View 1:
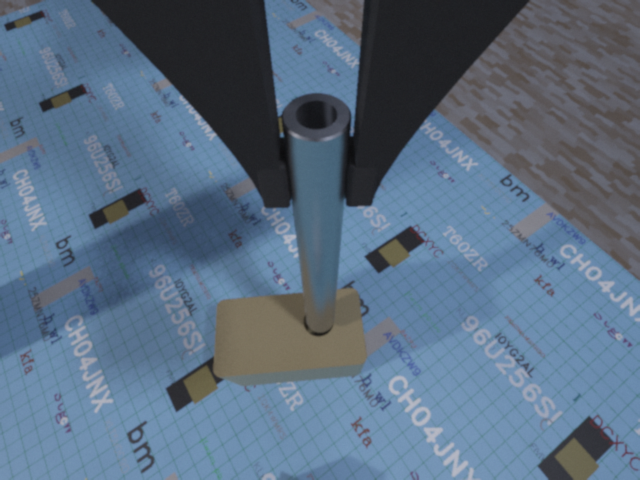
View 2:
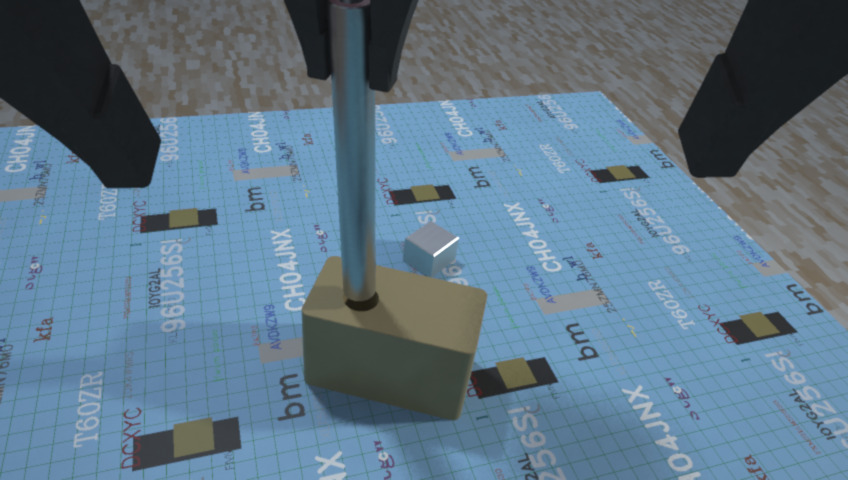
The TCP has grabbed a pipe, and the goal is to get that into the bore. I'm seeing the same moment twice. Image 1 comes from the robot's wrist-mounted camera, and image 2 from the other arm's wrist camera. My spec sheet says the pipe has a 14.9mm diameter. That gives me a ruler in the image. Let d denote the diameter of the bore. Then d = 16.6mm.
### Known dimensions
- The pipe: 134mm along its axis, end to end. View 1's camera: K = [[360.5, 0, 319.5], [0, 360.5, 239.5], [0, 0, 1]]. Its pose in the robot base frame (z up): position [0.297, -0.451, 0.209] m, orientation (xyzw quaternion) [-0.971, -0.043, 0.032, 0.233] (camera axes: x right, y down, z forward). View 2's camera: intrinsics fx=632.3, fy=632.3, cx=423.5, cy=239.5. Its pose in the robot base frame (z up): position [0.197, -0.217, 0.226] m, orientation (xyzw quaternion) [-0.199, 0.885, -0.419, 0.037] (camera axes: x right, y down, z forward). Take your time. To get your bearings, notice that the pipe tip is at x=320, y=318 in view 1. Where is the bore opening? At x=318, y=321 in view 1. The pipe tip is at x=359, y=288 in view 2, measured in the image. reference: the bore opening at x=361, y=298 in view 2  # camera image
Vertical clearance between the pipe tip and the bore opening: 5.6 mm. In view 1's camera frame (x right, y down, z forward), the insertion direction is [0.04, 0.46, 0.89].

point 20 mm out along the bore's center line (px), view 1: x=316, y=310

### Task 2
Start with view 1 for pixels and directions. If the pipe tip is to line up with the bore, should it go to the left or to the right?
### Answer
left
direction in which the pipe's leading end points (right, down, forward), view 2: [-0.05, 0.73, 0.68]
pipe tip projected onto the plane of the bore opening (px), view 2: x=359, y=297
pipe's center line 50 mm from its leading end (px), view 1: x=319, y=279

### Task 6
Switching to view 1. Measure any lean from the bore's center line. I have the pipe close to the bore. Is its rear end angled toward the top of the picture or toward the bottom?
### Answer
Top
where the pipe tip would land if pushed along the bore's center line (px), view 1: x=320, y=321

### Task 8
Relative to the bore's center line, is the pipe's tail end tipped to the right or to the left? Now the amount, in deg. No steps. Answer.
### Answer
right, 2°

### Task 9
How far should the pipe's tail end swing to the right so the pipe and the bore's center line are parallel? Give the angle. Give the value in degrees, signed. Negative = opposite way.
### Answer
-2
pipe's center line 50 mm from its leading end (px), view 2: x=356, y=204
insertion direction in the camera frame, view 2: [-0.10, 0.76, 0.65]
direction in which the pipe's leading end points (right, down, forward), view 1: [0.01, 0.51, 0.86]
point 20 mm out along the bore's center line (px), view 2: x=362, y=266

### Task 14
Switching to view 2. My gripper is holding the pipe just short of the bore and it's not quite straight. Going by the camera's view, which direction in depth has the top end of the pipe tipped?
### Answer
Toward the camera

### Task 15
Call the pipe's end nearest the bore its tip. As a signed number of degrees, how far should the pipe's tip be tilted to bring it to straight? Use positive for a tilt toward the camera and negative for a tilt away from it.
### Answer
+3°
